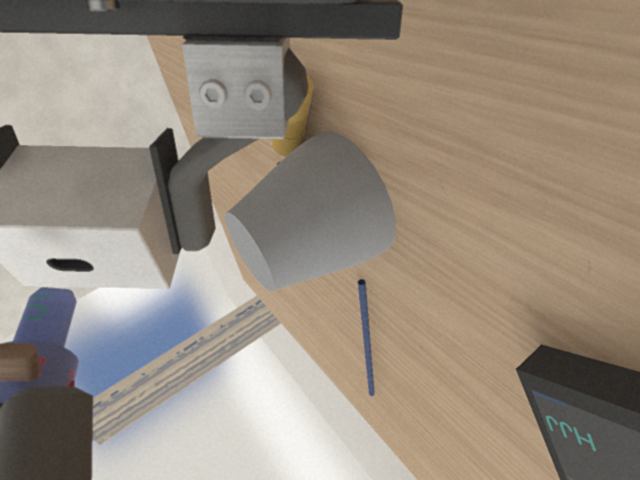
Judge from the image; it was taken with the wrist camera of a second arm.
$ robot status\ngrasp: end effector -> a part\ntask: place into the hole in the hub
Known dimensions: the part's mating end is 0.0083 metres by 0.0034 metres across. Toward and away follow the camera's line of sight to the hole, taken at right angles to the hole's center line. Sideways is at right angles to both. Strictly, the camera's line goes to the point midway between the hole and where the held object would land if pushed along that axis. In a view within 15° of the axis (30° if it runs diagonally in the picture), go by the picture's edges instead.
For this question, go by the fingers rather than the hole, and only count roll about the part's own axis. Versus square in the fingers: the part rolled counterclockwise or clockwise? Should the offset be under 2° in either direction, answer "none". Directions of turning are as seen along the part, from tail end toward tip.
Counterclockwise
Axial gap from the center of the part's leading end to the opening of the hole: 8.1 mm
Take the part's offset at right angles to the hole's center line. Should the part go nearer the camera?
No
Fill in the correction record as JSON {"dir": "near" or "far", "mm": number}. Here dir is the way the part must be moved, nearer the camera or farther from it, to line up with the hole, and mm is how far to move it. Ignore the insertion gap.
{"dir": "far", "mm": 2.7}
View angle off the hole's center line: 61.7°
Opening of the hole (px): [70, 265]
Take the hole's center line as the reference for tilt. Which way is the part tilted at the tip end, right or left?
Left
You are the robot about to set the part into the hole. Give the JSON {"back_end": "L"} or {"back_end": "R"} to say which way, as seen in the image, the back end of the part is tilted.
{"back_end": "R"}
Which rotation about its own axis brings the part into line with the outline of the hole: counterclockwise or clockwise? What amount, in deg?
Counterclockwise, 21.3°
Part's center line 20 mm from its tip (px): [25, 385]
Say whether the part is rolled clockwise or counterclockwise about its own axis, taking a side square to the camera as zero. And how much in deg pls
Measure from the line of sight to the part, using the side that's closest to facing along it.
Counterclockwise, 11.4°
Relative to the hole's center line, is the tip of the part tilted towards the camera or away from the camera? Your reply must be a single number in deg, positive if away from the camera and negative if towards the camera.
+11.2
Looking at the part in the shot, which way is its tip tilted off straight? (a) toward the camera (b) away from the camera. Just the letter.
b
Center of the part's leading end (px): [56, 291]
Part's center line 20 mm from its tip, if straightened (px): [8, 391]
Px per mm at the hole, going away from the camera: 2.2
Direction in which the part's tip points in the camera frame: [-0.17, -0.71, 0.68]
